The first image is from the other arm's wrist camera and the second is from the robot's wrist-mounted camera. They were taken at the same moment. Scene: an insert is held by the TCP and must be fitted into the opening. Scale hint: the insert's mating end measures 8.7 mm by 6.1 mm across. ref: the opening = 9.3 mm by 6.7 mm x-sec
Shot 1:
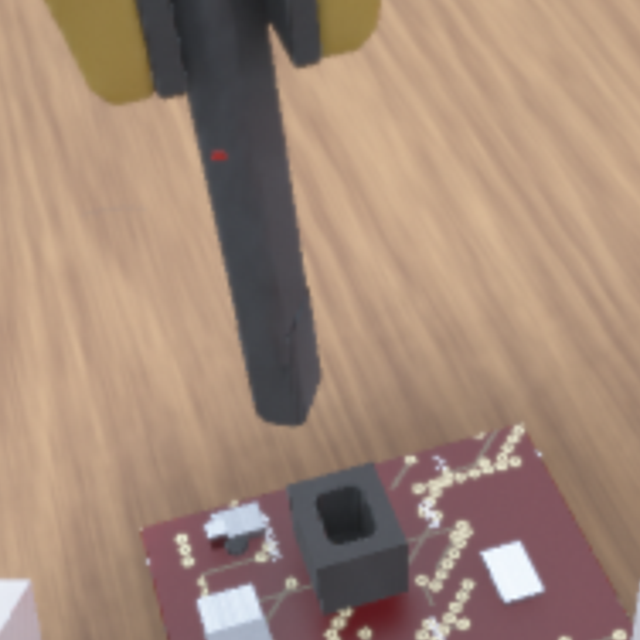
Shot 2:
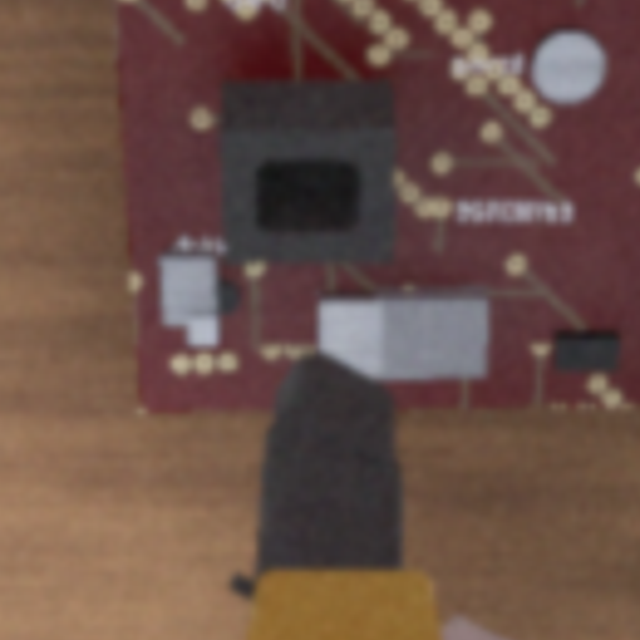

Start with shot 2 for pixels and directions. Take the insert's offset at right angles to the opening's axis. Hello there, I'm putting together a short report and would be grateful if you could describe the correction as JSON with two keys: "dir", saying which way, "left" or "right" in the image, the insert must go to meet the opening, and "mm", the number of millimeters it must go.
{"dir": "left", "mm": 1.7}
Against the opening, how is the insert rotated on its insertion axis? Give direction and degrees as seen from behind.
Clockwise 31.3°
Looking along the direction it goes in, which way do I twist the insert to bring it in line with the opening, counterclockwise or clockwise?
Twist it 31.3° counterclockwise.
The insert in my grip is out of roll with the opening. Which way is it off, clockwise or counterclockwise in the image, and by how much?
Clockwise, by 31.3°.
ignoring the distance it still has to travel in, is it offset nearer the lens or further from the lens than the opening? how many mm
further from the lens, 5.4 mm
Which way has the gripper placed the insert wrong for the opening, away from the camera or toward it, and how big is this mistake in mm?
Away from the camera, 5.4 mm.
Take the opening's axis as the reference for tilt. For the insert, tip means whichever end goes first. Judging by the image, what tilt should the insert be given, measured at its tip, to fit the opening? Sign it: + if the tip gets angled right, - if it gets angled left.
-1.9°
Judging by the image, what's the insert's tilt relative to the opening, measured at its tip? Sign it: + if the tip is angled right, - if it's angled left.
1.9°
